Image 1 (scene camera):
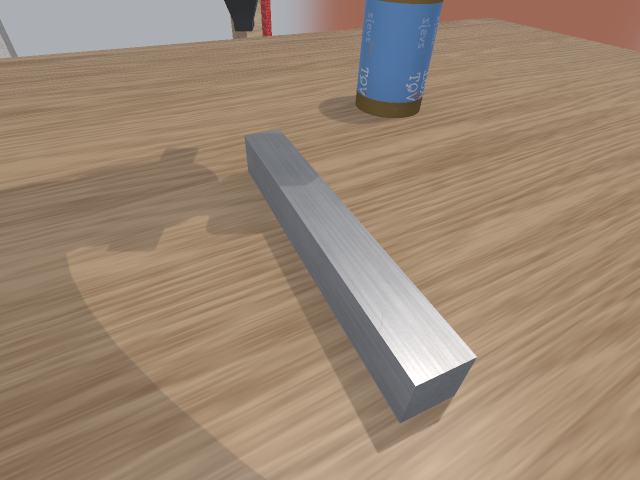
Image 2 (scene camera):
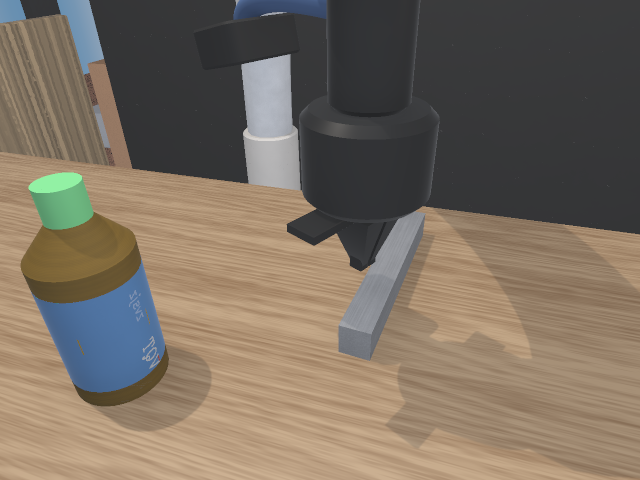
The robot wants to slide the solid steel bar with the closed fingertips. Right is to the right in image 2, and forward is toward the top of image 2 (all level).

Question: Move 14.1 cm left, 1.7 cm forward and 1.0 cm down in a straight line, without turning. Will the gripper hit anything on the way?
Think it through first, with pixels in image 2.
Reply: Path of the gripper's tip: (362, 263) to (160, 264)
Height above the table: 9.1 cm to 8.1 cm
After 12.3 cm, the body of the gripper hits the bottle at (84, 234).
Answer: Yes.
